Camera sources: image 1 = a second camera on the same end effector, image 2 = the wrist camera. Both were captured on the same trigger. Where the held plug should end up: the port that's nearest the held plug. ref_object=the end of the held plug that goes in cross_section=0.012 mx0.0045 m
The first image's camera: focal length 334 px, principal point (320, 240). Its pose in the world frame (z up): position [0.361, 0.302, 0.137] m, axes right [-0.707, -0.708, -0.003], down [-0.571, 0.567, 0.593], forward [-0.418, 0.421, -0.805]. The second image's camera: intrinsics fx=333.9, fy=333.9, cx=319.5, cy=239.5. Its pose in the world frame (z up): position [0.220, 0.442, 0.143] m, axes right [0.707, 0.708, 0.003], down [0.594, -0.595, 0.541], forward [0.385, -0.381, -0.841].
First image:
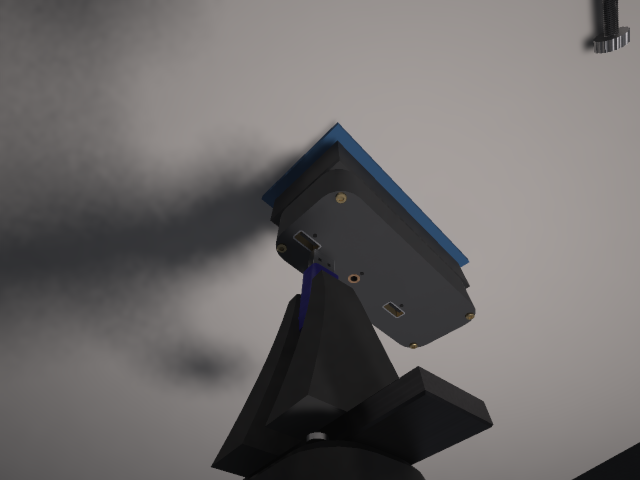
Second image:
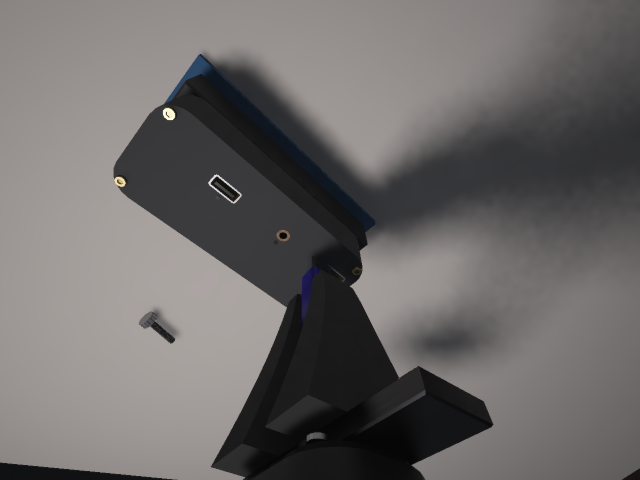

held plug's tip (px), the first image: (321, 257)
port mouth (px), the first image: (307, 241)
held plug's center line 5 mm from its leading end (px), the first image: (321, 264)
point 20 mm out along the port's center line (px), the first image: (305, 270)
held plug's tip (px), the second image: (318, 264)
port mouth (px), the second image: (332, 274)
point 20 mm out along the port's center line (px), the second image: (333, 302)
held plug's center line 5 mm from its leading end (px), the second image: (318, 270)
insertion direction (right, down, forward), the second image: [0.00, -0.54, 0.84]
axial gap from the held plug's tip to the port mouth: 2 mm
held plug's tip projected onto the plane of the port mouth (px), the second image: (318, 262)
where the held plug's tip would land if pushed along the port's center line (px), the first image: (321, 255)

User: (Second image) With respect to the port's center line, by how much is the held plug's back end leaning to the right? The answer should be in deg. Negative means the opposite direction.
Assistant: 2

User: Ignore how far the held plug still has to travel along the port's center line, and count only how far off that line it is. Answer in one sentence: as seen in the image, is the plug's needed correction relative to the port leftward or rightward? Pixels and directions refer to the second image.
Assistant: Its needed correction is rightward.

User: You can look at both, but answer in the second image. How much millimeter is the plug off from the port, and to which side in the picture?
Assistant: 7 mm to the left

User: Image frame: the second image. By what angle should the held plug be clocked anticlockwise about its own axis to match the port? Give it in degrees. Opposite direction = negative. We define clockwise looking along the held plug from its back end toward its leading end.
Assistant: -7

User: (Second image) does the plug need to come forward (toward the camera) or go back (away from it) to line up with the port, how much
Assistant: back, 8 mm
